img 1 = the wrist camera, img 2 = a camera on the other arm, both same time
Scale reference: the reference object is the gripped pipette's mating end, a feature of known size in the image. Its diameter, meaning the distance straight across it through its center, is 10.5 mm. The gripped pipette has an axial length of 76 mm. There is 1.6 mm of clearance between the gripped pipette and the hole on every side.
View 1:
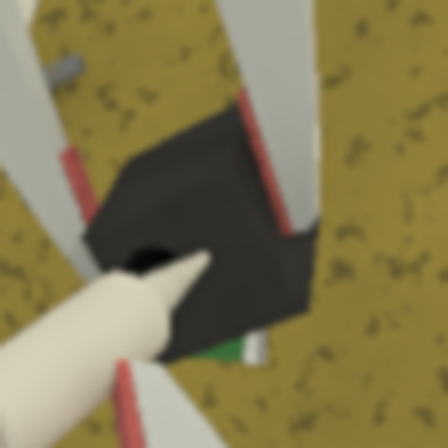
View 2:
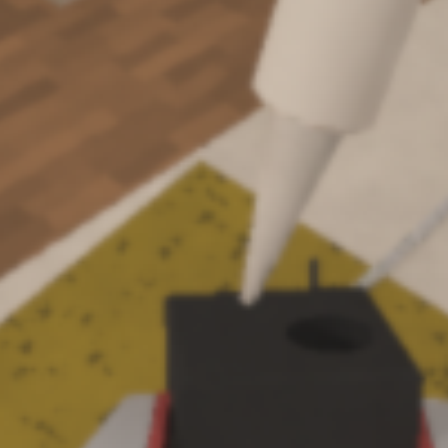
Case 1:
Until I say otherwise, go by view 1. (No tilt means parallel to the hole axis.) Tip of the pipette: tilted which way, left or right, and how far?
17° to the right
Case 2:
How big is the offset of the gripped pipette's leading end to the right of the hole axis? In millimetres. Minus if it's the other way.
+7.6
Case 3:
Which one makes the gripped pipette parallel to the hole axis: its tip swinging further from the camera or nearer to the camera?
Further
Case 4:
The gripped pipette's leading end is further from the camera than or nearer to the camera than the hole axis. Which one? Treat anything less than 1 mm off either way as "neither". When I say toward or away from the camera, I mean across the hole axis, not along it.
Nearer
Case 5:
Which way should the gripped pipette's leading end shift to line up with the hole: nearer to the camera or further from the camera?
Further
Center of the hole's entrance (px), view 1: (154, 276)
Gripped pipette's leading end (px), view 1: (203, 258)
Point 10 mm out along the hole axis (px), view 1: (146, 297)
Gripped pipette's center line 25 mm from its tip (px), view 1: (140, 306)
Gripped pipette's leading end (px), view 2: (247, 300)
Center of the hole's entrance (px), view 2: (331, 333)
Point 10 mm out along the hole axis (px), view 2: (334, 270)
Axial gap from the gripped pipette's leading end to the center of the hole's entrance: 6.7 mm
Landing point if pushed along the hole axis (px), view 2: (247, 342)
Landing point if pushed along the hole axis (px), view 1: (207, 244)
